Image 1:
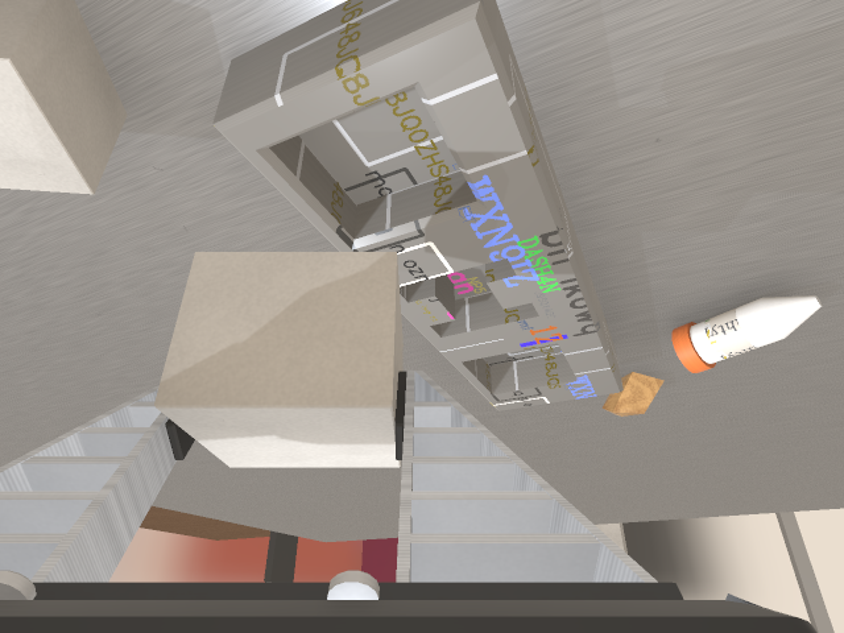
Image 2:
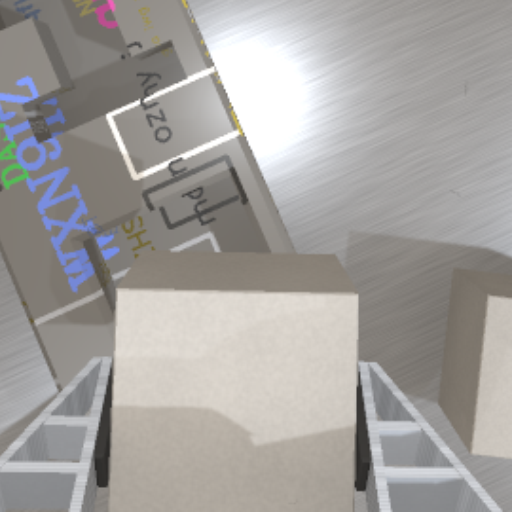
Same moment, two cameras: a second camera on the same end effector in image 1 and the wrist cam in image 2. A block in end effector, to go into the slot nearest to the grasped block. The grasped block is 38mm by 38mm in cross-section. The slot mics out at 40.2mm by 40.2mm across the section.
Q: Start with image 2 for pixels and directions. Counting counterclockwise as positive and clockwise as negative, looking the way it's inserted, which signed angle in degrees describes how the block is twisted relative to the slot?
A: -25°
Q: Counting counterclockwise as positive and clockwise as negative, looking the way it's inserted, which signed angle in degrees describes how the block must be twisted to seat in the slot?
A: 25°
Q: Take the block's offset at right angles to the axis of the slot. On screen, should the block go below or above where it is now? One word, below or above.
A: above
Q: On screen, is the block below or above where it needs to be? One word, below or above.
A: below
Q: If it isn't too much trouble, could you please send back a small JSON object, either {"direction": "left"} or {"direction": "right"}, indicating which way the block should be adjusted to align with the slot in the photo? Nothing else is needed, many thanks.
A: {"direction": "left"}
